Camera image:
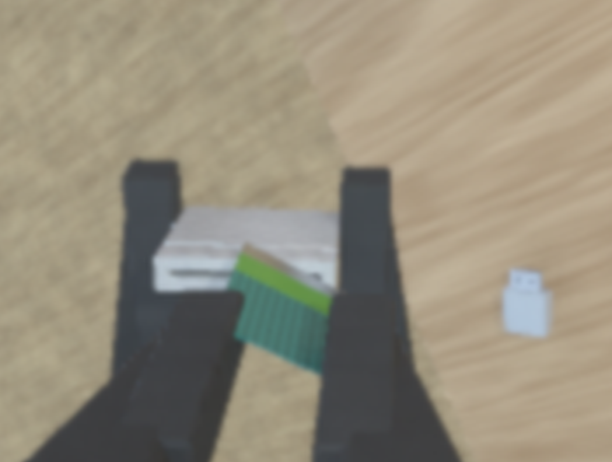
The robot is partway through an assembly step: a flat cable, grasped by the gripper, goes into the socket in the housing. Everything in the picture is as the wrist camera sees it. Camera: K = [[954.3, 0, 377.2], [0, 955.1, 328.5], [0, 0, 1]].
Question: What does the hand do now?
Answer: Roll the flat cable 27 deg anticlockwise, as seen from its rear end. Shift the flat cable 8.7 mm to the left and 2.7 mm further from the camera. Then guide it straight in.
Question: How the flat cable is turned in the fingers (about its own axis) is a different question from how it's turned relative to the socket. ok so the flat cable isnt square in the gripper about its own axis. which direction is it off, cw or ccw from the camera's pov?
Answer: cw
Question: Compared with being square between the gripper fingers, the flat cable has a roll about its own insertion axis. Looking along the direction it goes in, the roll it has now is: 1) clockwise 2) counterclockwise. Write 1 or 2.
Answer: 1
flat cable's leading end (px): (310, 277)
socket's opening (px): (245, 276)
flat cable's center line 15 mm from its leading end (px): (302, 321)
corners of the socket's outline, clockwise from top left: (168, 269), (320, 274), (320, 282), (169, 277)
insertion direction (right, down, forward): [0.00, -0.41, 0.91]
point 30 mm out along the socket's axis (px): (209, 375)
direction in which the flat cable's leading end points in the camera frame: [0.00, -0.41, 0.91]
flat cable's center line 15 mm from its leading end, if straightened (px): (302, 321)
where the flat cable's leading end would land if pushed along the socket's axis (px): (310, 275)
